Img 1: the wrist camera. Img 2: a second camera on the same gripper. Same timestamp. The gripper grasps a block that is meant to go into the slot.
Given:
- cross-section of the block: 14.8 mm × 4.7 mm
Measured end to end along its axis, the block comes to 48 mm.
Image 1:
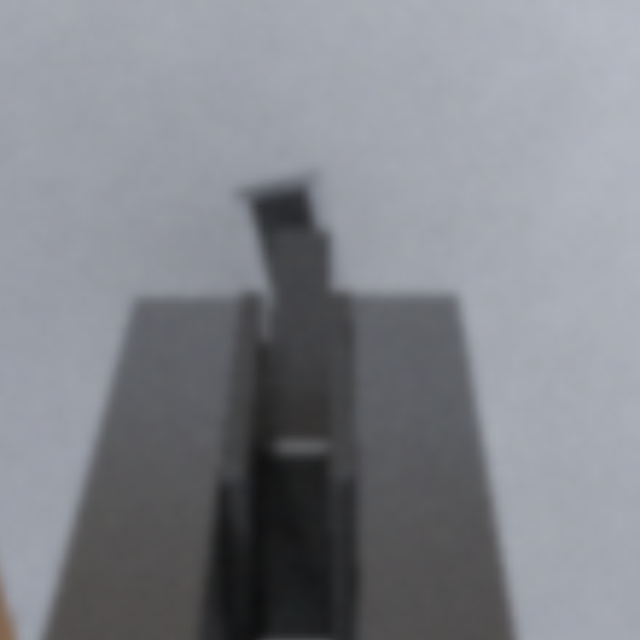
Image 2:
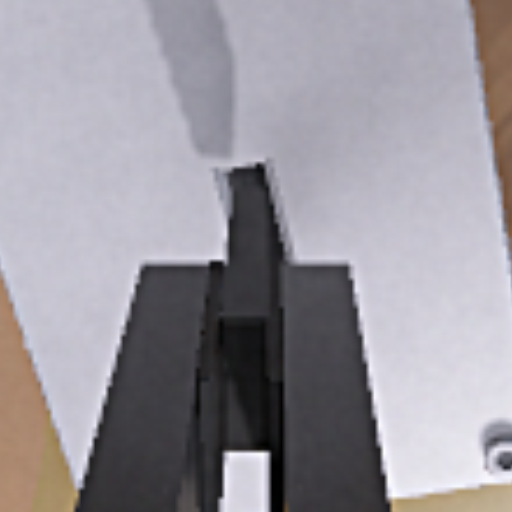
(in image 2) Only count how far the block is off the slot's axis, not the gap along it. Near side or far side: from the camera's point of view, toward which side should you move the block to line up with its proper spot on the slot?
Far side
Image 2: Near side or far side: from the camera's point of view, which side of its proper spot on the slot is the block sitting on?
Near side
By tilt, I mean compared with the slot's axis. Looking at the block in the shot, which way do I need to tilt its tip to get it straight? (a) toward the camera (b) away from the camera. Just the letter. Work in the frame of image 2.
a
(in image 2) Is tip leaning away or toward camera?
away
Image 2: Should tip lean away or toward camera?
toward
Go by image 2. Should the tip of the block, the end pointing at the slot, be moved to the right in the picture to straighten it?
Yes
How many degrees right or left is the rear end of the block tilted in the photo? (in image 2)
3° right.
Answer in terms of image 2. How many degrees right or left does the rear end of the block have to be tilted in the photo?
3° left.
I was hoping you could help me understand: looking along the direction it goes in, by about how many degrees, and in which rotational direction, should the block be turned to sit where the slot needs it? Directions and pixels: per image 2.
13° counterclockwise
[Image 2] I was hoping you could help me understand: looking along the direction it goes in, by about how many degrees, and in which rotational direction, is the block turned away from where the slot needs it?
13° clockwise
